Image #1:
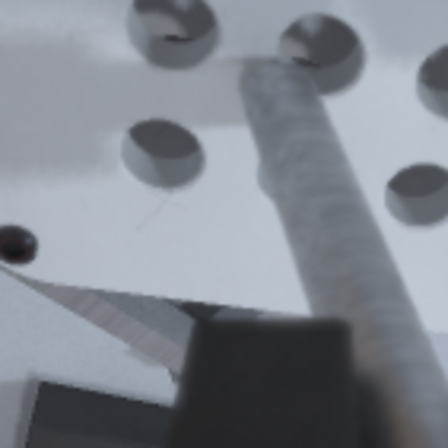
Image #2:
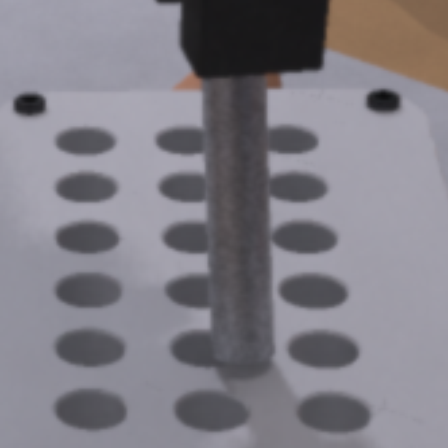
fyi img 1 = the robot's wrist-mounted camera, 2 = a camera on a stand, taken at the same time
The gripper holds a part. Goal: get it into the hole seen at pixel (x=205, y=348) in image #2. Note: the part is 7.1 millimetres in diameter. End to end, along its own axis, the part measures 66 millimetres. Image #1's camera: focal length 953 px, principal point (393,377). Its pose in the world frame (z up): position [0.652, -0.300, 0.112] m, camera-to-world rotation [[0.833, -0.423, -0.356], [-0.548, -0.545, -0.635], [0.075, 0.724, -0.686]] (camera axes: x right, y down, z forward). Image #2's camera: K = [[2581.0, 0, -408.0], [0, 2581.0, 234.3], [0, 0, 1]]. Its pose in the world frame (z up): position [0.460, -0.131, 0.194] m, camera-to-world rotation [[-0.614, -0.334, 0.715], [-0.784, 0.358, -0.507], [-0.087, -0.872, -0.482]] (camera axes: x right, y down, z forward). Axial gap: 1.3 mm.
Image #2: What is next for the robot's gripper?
Tilt the part's back end 4° right and 11° closer to the camera, pivoting on its tip. Move the part 4.2 mm left and 2.7 mm farther from the camera. Then slide it straight in.
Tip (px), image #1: (279,98)
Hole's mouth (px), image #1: (319,58)
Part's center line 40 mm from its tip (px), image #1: (399,404)
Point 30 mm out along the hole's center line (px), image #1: (328,269)
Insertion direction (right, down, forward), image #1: [-0.08, -0.72, 0.69]
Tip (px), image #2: (243,352)
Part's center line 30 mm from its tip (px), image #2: (234,102)
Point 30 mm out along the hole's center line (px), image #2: (213,119)
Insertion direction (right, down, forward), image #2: [0.09, 0.87, 0.48]
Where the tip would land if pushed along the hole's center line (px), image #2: (242,362)
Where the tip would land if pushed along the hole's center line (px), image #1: (279,91)
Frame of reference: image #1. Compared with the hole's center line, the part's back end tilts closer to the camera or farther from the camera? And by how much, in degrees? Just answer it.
Closer, 1°
